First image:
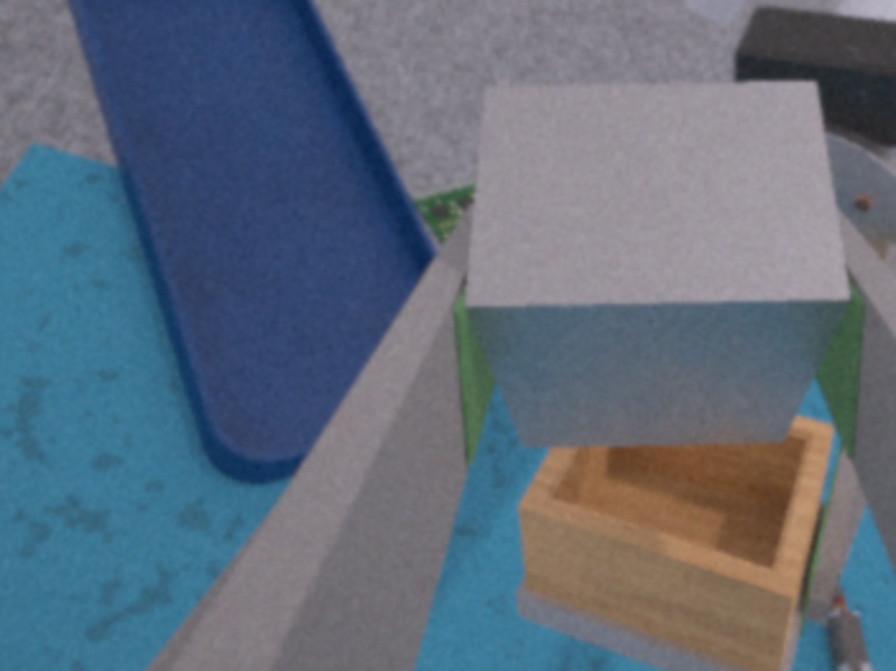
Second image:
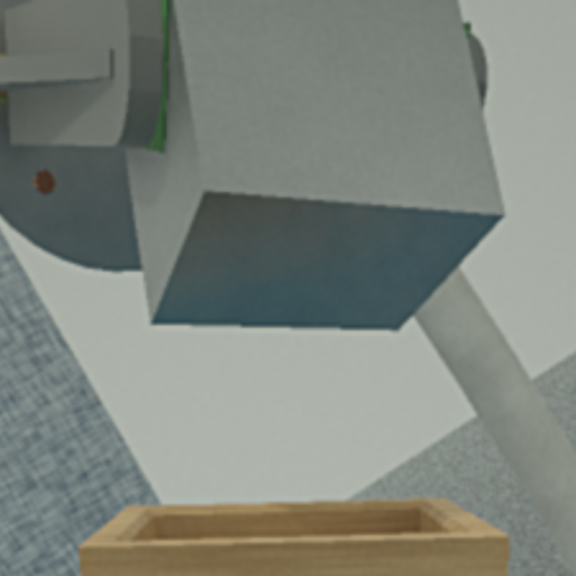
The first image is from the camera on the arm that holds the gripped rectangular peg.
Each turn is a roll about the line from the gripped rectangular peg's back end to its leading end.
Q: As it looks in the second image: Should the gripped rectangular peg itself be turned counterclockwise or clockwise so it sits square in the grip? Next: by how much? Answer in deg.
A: 0°
